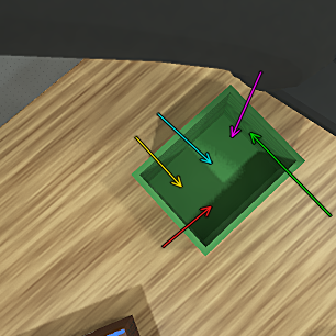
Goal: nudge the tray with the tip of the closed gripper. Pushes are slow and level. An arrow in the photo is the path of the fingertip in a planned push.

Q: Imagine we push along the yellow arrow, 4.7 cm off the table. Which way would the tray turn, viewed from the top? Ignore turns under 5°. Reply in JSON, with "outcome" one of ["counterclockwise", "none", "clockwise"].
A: {"outcome": "counterclockwise"}
